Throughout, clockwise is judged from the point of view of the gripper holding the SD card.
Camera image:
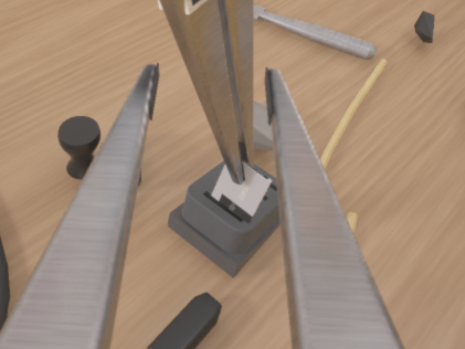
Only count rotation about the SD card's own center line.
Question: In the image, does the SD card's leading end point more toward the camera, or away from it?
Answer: away
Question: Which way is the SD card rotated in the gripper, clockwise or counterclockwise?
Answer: clockwise
